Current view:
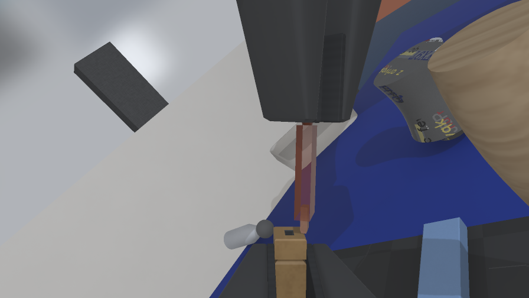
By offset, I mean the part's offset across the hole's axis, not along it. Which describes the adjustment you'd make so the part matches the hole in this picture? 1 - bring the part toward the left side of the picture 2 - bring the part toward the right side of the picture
1
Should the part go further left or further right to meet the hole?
left
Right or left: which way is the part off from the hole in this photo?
It's off to the right.
